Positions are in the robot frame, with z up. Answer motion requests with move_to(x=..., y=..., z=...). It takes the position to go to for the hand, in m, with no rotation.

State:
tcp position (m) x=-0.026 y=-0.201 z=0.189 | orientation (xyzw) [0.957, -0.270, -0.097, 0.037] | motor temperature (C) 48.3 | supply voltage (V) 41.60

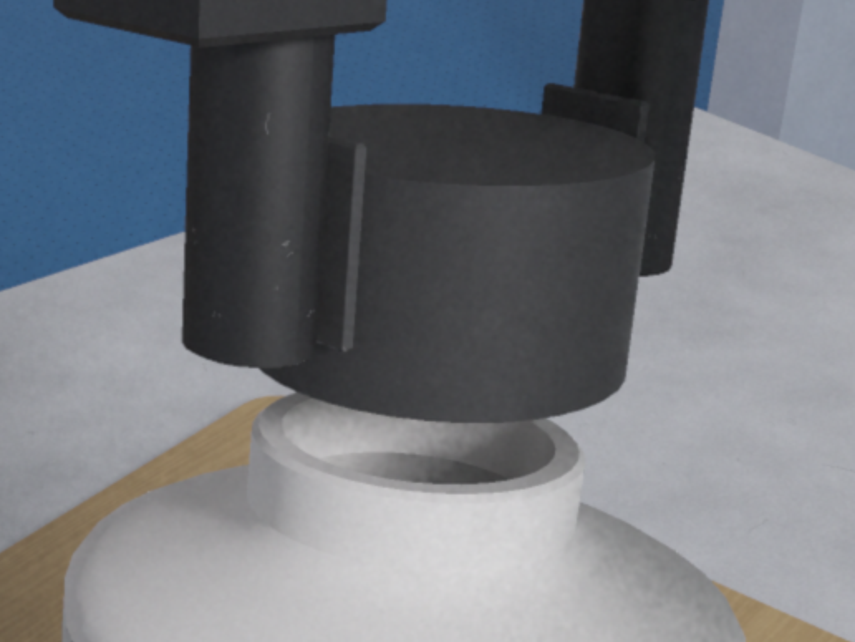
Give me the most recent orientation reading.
[0.957, -0.270, -0.097, 0.037]
